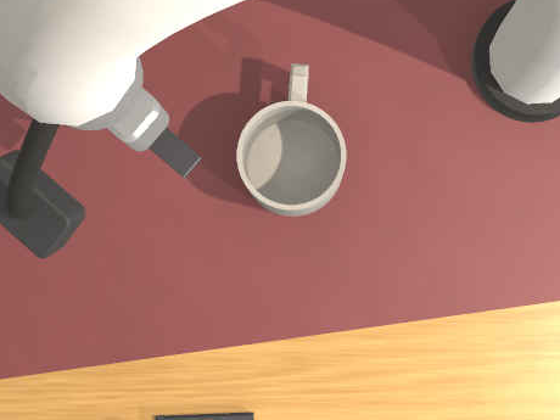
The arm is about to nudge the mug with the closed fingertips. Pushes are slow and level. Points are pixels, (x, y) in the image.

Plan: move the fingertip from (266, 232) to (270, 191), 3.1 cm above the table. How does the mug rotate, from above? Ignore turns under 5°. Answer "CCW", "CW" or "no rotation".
CW

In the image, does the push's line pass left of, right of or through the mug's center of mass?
Left of it

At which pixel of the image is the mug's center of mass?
(293, 153)
